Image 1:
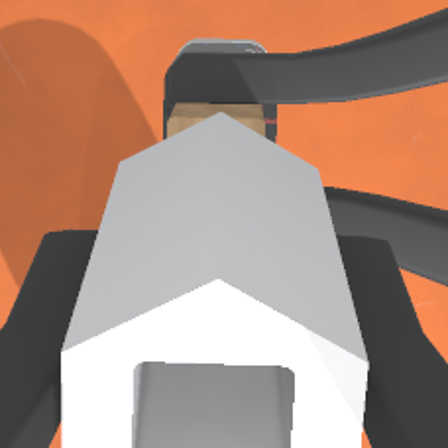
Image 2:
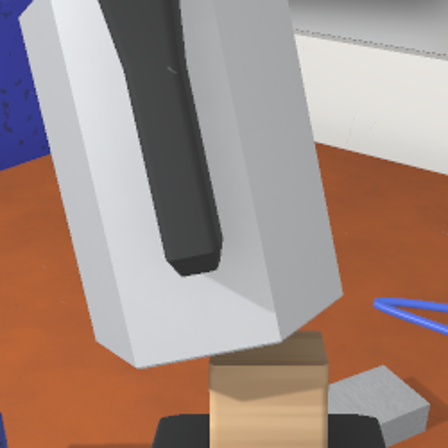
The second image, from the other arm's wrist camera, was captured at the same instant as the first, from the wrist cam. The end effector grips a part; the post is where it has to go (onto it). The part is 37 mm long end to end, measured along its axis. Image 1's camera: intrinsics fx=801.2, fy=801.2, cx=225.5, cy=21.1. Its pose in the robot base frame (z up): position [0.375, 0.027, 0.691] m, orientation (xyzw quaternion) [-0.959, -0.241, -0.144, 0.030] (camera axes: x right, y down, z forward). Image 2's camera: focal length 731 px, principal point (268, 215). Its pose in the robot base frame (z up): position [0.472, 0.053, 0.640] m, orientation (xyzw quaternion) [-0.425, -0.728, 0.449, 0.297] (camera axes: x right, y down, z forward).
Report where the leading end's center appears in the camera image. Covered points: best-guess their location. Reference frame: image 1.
(217, 216)
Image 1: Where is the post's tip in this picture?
(215, 166)
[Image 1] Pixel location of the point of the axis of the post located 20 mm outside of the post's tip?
(211, 212)
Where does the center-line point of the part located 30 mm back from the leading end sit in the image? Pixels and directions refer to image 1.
(213, 378)
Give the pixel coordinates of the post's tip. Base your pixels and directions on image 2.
(268, 346)
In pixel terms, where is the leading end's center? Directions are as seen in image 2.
(219, 320)
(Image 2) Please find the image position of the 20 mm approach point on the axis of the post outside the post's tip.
(268, 170)
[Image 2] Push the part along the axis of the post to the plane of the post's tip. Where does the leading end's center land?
(219, 347)
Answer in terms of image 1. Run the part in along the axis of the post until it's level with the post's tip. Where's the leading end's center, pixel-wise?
(217, 209)
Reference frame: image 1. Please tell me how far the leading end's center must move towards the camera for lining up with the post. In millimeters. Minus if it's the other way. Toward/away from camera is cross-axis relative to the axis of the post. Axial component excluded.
+5.5
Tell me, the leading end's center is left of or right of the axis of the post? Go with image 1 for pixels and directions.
right
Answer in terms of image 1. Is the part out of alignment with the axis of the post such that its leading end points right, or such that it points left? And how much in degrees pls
left, 1°
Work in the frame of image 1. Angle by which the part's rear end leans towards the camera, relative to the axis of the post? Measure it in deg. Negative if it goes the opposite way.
-11
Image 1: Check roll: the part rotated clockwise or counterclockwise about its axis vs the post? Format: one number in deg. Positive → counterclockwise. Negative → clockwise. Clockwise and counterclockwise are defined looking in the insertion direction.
-1
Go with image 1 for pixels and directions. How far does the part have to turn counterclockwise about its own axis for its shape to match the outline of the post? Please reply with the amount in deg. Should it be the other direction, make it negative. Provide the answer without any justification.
+1
